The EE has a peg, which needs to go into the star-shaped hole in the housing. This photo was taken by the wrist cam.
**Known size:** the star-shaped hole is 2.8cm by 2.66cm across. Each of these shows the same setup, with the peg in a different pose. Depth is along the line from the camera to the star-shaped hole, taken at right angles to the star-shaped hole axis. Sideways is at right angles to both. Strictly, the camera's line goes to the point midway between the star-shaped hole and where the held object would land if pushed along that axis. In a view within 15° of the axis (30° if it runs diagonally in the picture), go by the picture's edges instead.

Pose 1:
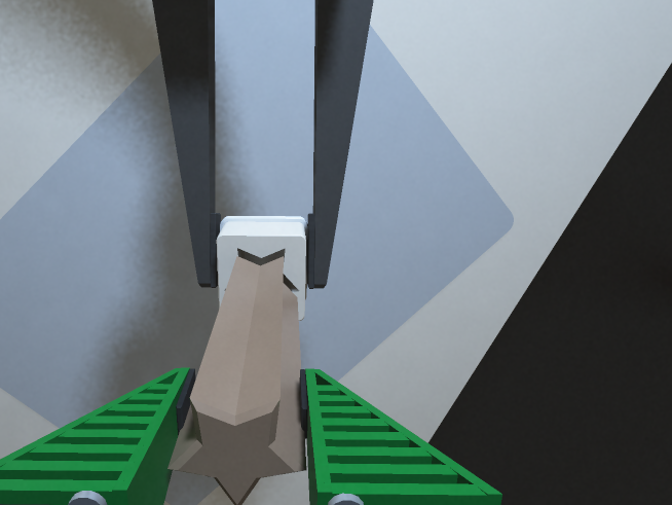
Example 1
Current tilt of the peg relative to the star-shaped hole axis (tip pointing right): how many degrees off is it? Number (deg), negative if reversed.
0.0
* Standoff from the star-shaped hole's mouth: 6.0 mm

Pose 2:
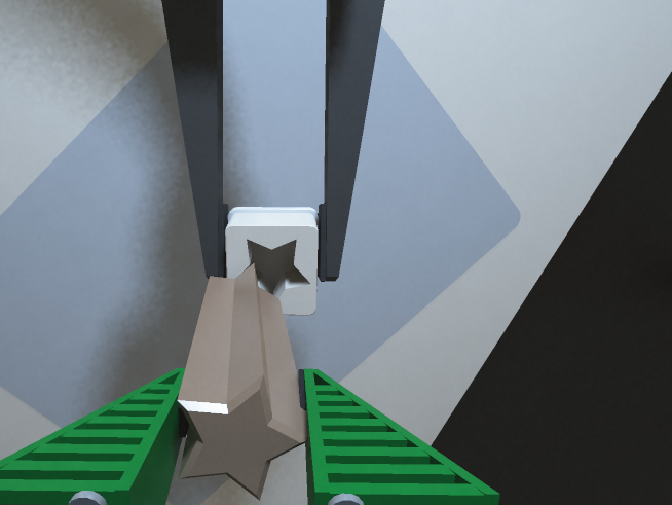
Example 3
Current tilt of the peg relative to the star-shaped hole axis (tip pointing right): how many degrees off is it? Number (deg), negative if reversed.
-4.1
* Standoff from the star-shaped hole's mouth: 1.3 mm

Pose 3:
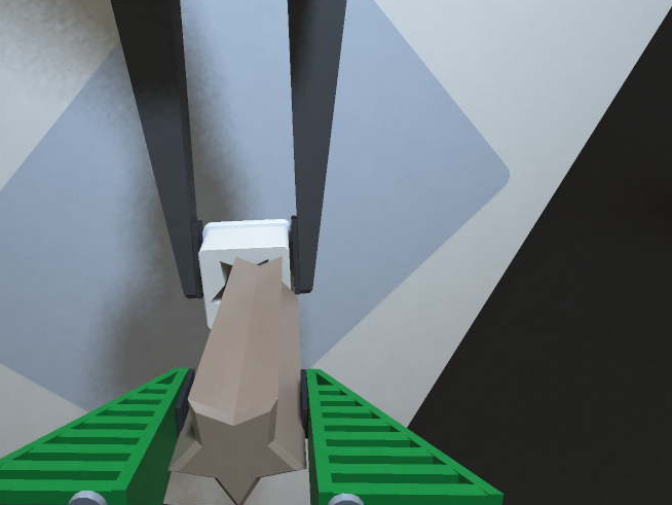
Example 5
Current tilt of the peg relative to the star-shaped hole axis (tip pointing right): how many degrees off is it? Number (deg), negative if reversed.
+1.6
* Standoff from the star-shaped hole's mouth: 4.0 mm

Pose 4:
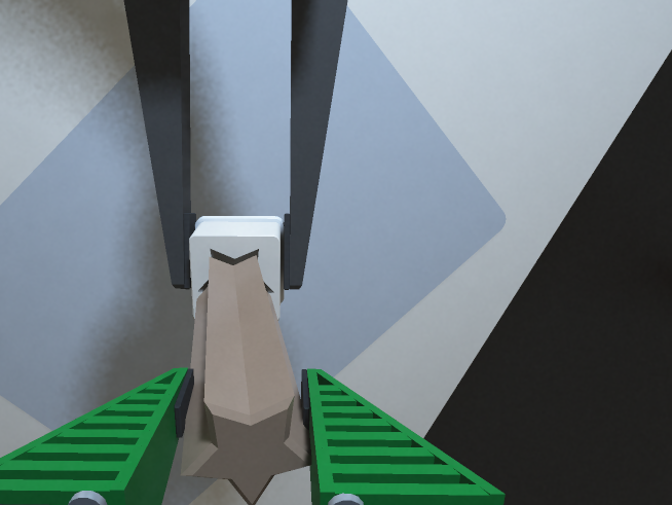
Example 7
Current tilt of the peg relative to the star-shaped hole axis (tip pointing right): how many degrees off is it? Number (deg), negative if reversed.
-7.7
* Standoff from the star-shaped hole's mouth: 3.8 mm

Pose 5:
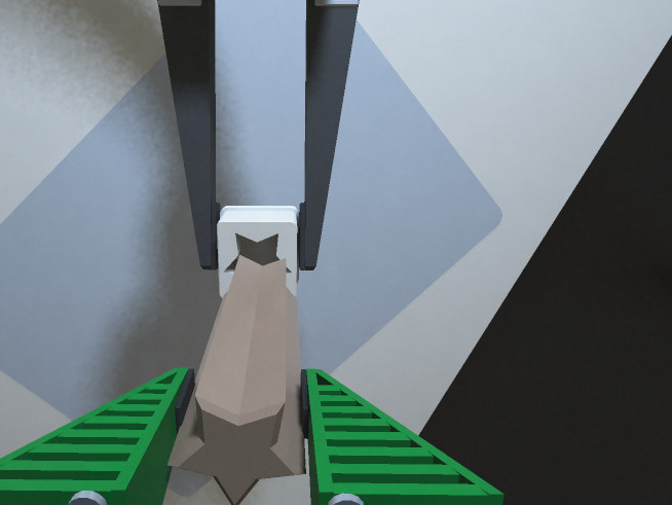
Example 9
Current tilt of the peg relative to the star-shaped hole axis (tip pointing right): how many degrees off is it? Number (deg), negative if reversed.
0.0
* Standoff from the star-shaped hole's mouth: 27.1 mm

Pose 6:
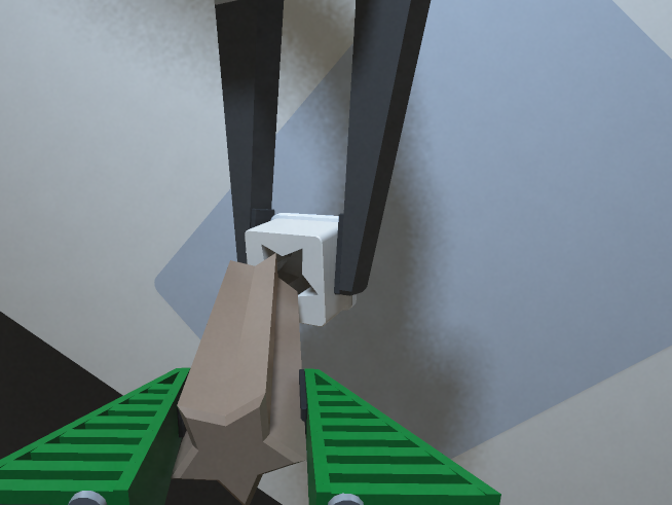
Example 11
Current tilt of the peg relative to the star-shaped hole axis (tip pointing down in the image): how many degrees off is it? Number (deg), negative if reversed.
-16.4
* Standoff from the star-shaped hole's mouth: 7.6 mm

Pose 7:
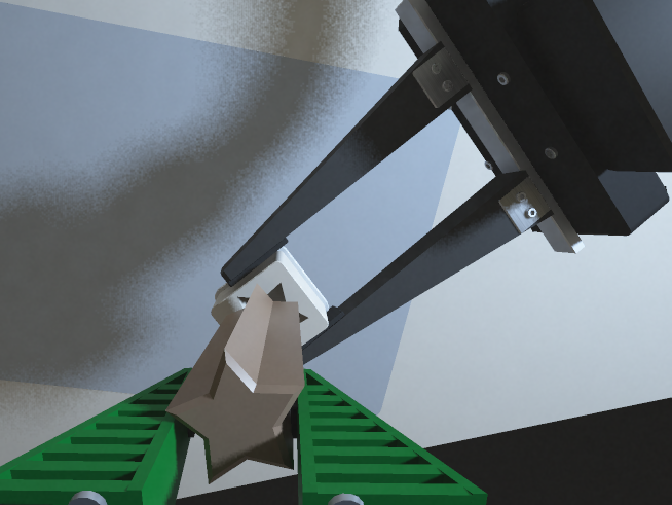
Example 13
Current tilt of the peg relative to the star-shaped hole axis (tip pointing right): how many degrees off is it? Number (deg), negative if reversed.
+1.1
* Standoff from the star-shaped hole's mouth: 7.0 mm

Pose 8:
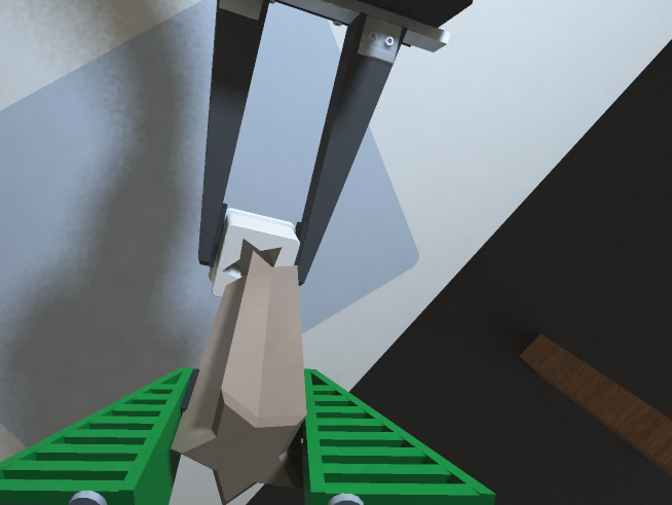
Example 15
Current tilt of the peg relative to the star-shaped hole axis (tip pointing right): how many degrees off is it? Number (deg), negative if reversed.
+7.8
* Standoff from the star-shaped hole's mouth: 39.1 mm
